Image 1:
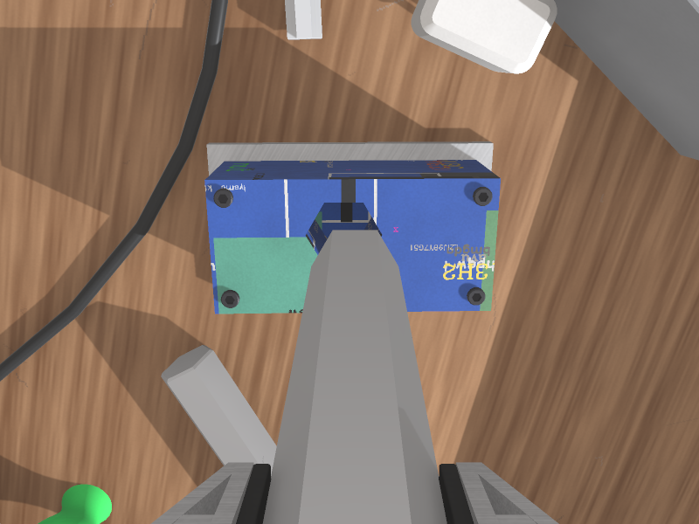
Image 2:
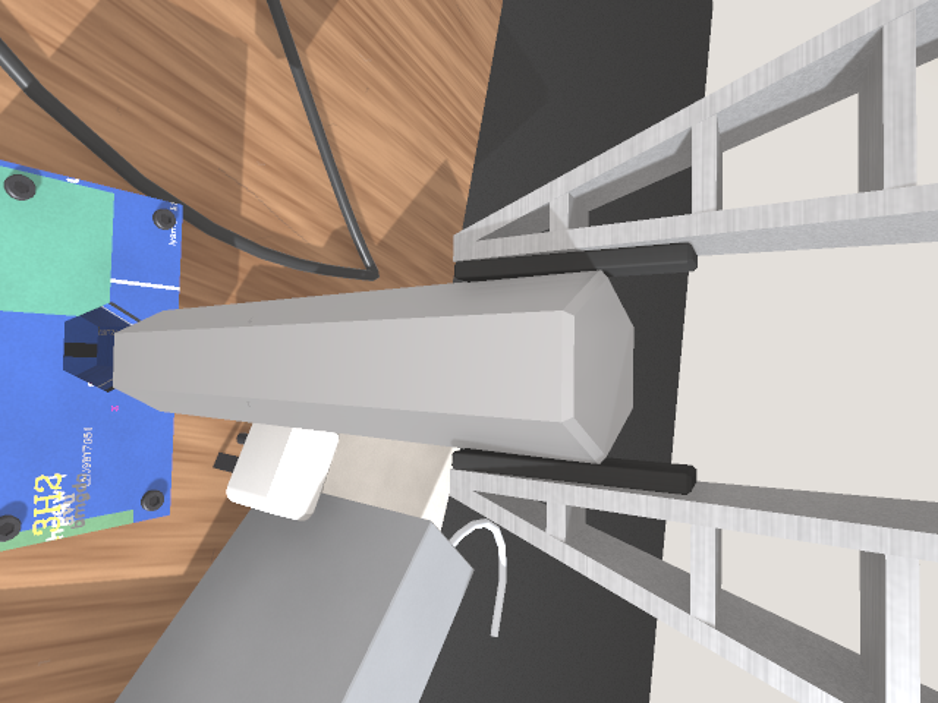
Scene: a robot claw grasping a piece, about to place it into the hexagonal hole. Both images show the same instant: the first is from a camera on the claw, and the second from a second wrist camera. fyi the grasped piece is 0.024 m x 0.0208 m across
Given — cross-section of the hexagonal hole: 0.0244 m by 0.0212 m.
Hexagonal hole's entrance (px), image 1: (343, 235)
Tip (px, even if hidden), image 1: (354, 265)
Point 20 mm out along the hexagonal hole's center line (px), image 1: (344, 254)
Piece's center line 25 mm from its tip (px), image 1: (354, 300)
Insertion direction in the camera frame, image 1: [-0.03, -0.32, 0.95]
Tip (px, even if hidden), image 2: (159, 360)
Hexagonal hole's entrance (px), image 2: (109, 347)
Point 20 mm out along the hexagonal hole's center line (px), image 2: (147, 348)
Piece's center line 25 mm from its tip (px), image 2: (217, 361)
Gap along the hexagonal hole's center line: 27.9 mm
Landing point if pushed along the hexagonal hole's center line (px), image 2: (106, 357)
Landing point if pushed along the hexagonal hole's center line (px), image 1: (352, 237)

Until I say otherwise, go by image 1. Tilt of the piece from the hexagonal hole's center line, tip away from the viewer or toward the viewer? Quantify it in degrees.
1° toward

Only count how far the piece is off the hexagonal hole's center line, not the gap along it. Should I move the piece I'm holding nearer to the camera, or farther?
I should move it nearer.

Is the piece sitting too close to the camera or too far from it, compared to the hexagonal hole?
Too far

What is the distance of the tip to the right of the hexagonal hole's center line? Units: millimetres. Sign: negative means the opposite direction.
+2.6

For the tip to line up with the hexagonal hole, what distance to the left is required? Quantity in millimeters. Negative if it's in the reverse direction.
+2.6

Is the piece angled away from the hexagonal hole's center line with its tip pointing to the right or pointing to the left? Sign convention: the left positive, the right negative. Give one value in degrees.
-2

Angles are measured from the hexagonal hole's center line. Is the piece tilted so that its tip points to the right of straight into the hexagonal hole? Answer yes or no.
yes

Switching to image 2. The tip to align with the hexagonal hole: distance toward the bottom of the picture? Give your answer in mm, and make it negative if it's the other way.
-2.7

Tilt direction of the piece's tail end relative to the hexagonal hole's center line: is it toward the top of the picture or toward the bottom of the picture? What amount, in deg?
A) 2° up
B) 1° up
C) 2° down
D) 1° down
A
